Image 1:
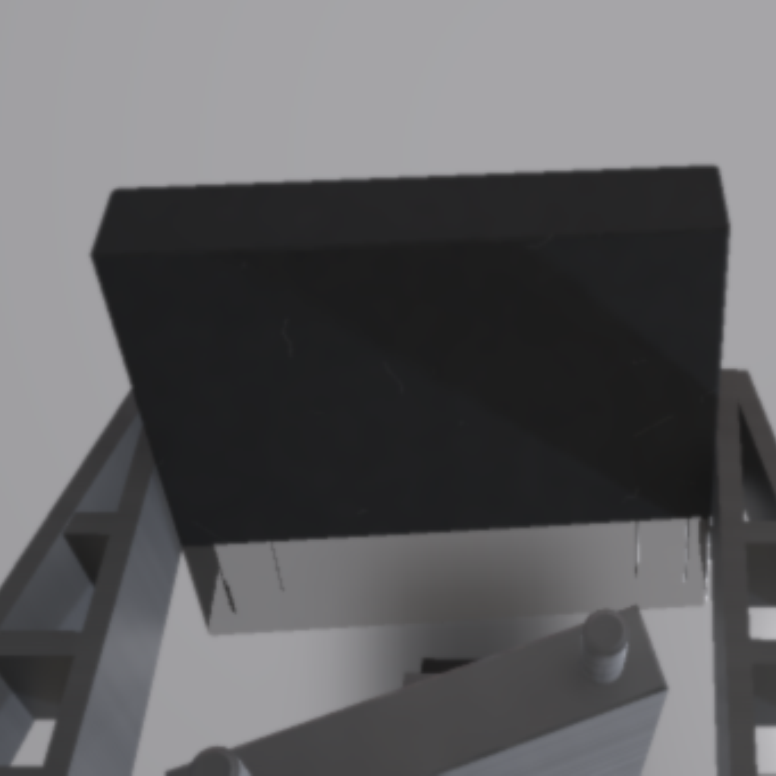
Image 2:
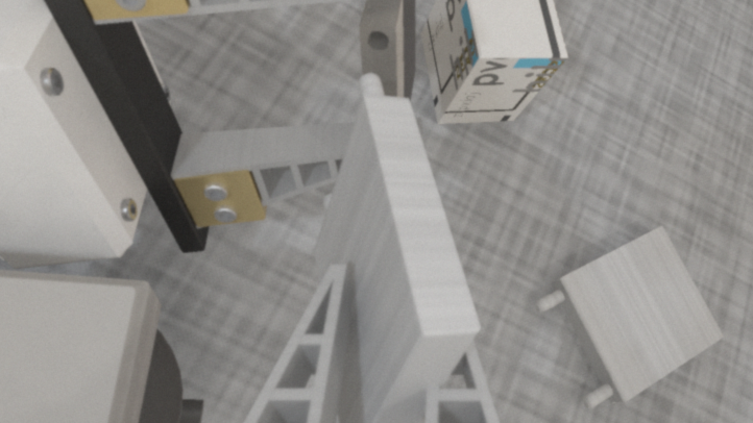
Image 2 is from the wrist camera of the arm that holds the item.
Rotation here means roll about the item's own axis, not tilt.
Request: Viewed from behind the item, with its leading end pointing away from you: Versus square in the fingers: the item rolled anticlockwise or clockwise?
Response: clockwise
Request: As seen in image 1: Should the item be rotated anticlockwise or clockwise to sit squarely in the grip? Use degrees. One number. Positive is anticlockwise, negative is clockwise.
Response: -20
